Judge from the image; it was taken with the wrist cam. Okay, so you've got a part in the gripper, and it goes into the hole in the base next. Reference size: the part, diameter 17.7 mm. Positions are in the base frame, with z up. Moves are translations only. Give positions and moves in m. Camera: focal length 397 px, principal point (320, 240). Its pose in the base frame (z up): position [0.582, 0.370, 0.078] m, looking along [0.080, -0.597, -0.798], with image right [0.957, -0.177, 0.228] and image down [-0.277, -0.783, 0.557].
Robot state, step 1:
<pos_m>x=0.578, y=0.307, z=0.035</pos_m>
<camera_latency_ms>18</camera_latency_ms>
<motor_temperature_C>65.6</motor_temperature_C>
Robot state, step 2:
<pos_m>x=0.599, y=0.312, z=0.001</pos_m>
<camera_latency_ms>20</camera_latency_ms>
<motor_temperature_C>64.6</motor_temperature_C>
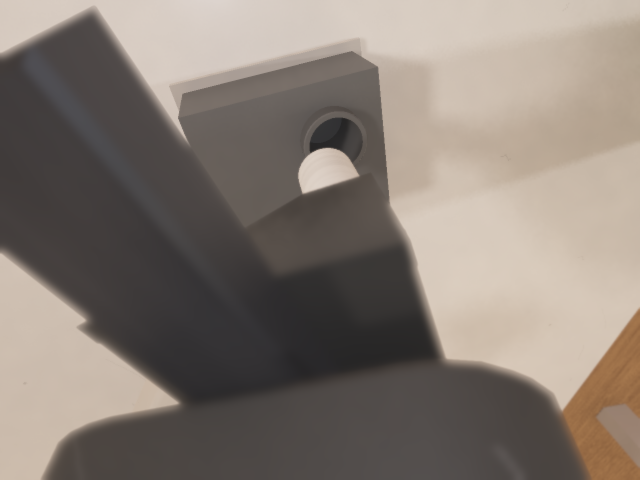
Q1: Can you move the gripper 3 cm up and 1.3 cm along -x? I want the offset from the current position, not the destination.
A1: x=-0.013, y=0.000, z=0.030

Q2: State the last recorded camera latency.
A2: 20 ms

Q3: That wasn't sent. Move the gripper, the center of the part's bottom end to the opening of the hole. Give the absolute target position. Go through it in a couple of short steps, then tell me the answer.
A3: Now at x=0.599, y=0.312, z=0.001
Move by x=0.009, y=0.000, z=-0.018
x: 0.599 + 0.009 = 0.608
y: 0.312 + 0.000 = 0.312
z: 0.001 - 0.018 = -0.017
Answer: x=0.608, y=0.312, z=-0.017

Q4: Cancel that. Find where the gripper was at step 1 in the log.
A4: x=0.578, y=0.307, z=0.035
